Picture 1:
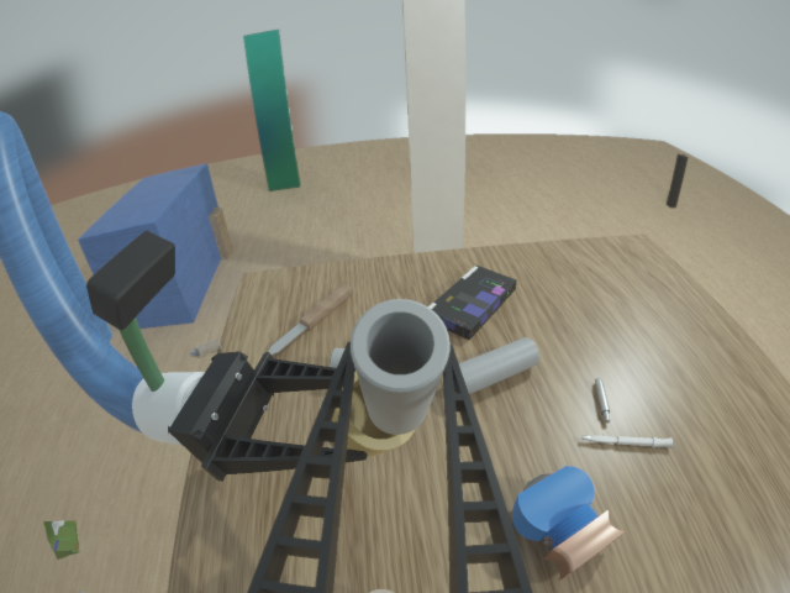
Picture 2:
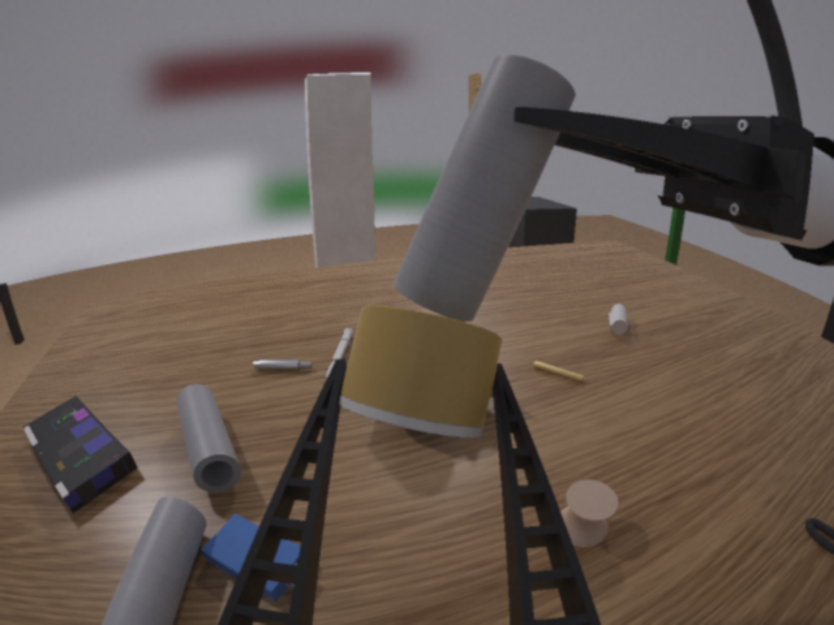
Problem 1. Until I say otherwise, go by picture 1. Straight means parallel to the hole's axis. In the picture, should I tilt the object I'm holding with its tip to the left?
Yes
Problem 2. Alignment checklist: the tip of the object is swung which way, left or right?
right
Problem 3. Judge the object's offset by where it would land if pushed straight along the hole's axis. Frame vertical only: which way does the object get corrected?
Toward the top
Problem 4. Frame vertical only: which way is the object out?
Toward the bottom
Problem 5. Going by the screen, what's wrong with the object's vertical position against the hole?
It's low
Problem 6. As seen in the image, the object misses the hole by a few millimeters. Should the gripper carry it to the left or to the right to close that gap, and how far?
To the left, 6 mm
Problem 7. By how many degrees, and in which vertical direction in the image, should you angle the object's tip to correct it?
4° down
